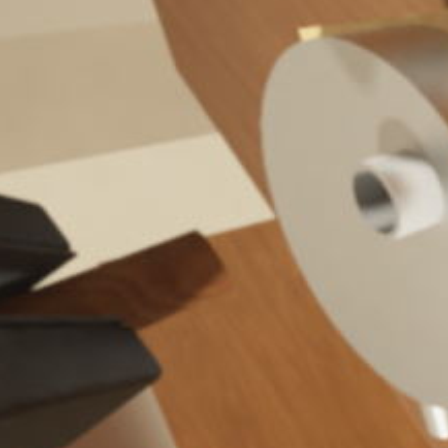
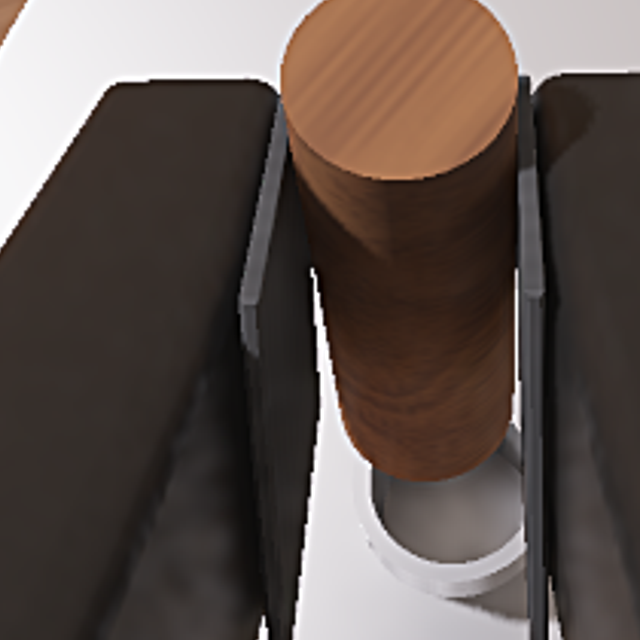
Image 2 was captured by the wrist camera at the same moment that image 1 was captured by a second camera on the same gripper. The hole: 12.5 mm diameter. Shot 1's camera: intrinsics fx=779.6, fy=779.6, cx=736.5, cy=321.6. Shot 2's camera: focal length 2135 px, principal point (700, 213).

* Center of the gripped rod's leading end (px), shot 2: (427, 399)
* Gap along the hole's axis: 29.3 mm
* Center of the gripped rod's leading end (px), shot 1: (213, 260)

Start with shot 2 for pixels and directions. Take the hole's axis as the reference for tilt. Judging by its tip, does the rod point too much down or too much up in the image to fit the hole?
down
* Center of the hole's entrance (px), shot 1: (374, 202)
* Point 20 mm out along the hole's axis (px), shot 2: (446, 429)

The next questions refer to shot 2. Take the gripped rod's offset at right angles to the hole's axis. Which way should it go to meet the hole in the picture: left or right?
Right

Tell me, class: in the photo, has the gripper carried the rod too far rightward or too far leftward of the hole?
It has carried it too far leftward.
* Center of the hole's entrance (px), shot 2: (453, 480)
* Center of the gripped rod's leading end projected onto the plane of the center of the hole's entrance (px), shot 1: (376, 206)
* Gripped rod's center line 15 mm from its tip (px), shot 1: (106, 303)

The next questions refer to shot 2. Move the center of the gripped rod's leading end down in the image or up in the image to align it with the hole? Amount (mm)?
Down, 0.1 mm
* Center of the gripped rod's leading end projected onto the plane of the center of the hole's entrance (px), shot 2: (441, 479)
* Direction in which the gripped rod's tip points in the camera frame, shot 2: [-0.08, 0.45, 0.89]
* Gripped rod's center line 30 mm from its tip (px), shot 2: (408, 172)
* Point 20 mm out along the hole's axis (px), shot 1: (268, 236)

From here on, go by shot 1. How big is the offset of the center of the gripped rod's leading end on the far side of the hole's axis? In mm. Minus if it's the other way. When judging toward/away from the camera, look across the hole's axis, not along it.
-0.3
